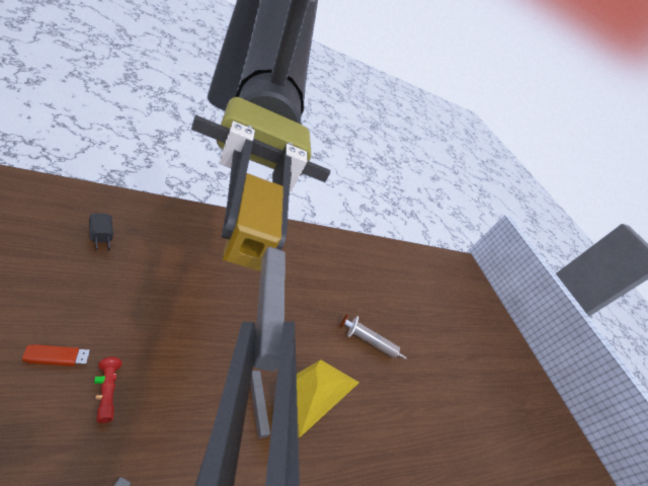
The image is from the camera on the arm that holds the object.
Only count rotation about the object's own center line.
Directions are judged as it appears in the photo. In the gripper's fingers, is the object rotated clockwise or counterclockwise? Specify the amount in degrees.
clockwise, 25°
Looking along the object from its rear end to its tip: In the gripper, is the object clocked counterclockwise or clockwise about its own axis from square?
clockwise
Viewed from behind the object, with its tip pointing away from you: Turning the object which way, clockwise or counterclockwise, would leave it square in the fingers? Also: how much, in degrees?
counterclockwise, 25°
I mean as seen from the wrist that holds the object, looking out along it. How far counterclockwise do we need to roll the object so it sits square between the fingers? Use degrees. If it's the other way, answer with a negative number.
25
